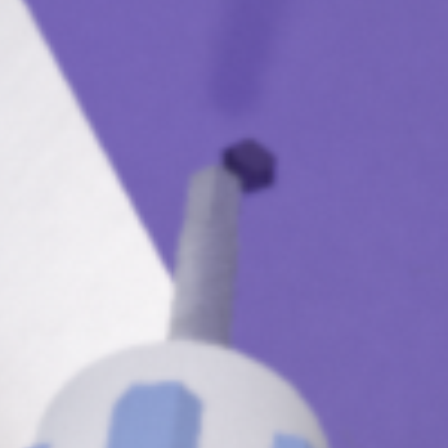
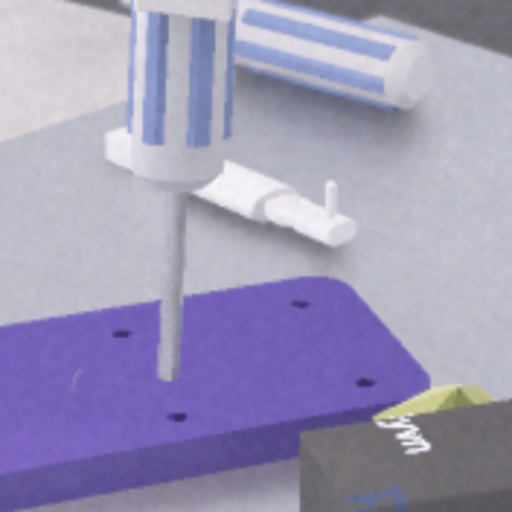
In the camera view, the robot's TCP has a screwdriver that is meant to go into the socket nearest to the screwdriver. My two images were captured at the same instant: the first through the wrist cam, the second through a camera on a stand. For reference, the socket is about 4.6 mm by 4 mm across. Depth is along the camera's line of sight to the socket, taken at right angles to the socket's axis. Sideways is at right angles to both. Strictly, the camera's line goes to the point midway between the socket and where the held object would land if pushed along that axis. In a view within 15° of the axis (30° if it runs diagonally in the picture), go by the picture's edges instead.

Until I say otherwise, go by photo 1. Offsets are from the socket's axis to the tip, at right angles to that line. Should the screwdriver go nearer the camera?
No

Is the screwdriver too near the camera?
Yes

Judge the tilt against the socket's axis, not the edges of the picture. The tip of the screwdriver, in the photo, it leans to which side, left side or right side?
left

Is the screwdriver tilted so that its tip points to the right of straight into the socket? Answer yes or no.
no

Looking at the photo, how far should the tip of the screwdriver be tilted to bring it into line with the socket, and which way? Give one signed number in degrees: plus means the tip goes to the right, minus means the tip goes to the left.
7°

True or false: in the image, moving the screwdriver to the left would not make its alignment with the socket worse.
False

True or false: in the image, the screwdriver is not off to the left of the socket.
False

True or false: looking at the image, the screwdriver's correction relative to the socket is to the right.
True
